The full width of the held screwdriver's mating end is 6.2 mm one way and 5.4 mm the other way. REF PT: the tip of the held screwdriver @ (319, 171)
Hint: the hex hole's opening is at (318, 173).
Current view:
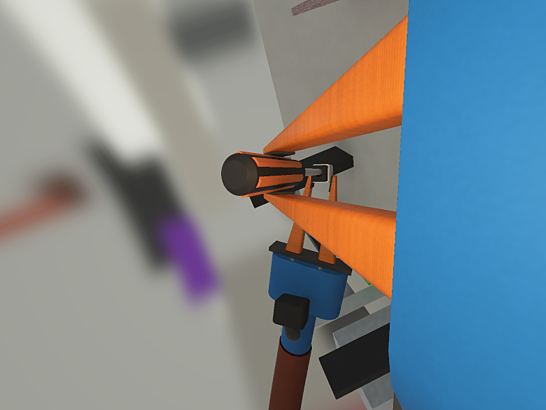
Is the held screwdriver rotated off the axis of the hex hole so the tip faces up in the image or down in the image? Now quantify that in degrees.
Up, 1°

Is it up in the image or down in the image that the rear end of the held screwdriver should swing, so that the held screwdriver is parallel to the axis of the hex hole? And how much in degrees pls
Up, 1°

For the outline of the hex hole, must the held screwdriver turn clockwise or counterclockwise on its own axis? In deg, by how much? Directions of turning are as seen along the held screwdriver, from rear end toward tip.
Unclear from this view: probably between 30° clockwise and 9° counterclockwise. I'd look again from closer, or from another side.

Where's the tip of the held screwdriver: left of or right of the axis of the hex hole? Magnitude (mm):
Right, 0.7 mm

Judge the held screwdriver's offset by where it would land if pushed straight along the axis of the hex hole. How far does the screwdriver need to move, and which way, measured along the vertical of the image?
1.7 mm toward the bottom

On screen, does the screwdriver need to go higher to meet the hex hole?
No

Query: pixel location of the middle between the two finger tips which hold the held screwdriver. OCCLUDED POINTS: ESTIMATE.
(272, 173)

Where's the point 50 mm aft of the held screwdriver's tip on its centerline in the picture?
(305, 172)

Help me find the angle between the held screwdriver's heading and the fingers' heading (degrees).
44°

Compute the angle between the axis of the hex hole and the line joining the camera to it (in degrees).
13°

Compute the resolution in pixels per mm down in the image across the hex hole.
1.0

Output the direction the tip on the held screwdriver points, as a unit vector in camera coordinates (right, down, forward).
[0.41, -0.14, 0.90]

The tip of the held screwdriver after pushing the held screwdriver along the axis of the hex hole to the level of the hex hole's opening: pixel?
(319, 171)
